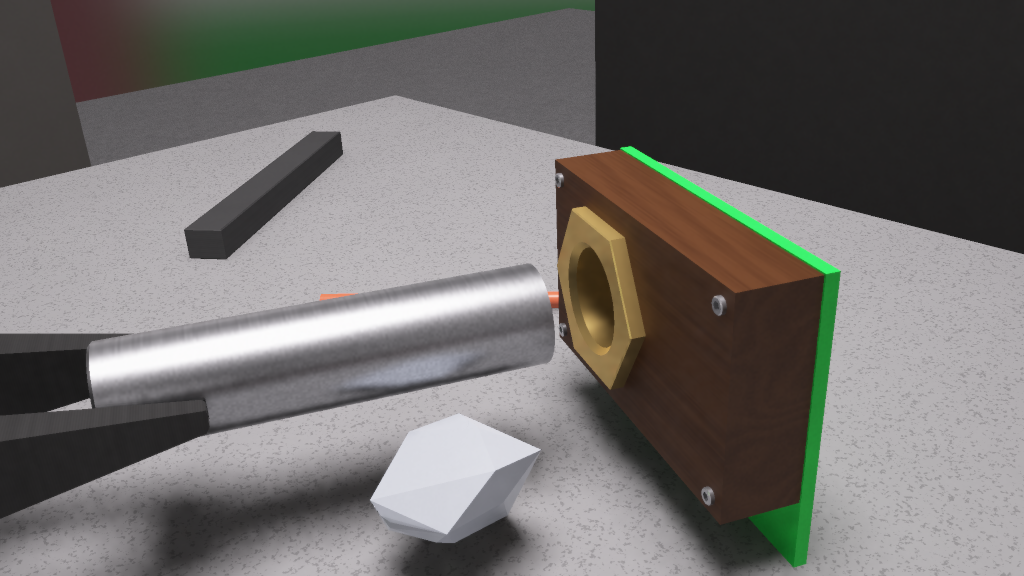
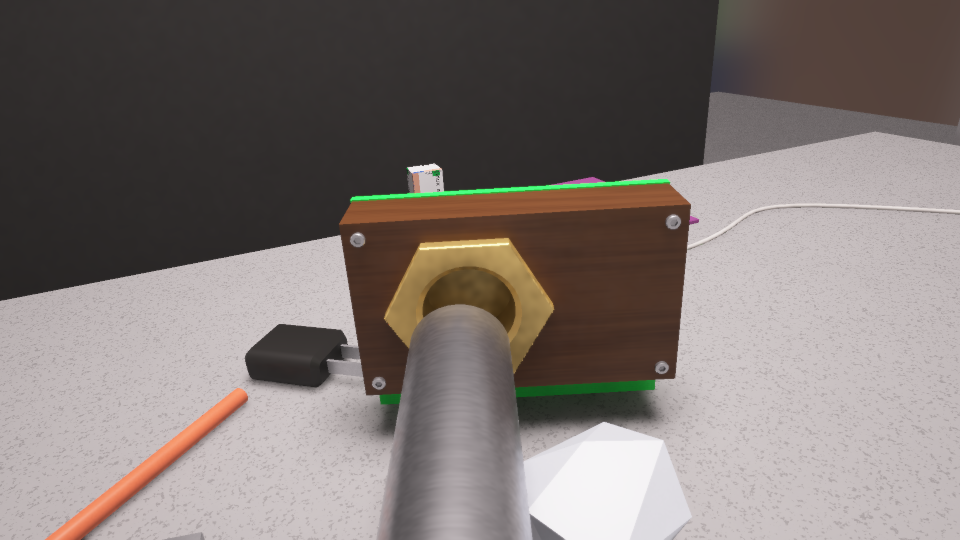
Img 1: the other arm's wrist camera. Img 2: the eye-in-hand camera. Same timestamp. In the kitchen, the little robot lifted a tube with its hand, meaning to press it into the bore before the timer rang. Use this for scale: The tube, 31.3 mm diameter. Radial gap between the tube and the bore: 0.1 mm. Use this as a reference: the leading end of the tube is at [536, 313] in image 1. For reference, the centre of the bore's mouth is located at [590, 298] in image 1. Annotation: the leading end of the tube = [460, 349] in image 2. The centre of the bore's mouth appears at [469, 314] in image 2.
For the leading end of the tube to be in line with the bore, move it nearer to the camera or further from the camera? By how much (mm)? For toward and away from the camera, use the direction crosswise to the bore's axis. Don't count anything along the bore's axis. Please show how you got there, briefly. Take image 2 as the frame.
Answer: Image 2: tip at [460, 349], bore at [469, 314]
Image 1: tip at [536, 313], bore at [590, 298]
Let g be the gap along the axis, d the offset away from image 2's camera, and s the offset to the right in image 2
s ≈ -2.8 mm
In image 2 it looks 10.7 mm out along the axis: 0.47 g + 0.88 d + 0.01 s = 10.7
In image 1 it looks 17.0 mm out along the axis: 0.94 g + 0.19 d - 0.3 s = 17.0
Solving: g = 16.5 mm, d = 3.4 mm
So: Nearer, 3.4 mm
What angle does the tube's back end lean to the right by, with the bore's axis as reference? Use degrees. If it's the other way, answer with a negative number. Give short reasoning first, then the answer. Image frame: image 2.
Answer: Tip at [460, 349]
50 mm back along its center line: [456, 460]
If it were straight, that would be at [456, 460]
The difference has a component of 0.0 px to the left
At about 4.23 px/mm, that's 0.0 / 4.23 = 0.0 mm
Its back end leans asin(0.0 / 50) = 0° that way
So: 0
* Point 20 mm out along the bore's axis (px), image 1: [529, 310]
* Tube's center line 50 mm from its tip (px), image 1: [376, 344]
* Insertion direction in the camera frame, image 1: [0.94, -0.18, 0.28]
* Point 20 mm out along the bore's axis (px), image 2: [469, 345]
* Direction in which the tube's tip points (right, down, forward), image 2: [-0.02, -0.41, 0.91]
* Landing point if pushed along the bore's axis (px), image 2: [460, 322]
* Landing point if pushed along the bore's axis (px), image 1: [586, 303]
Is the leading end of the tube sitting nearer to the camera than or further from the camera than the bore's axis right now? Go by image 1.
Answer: Further
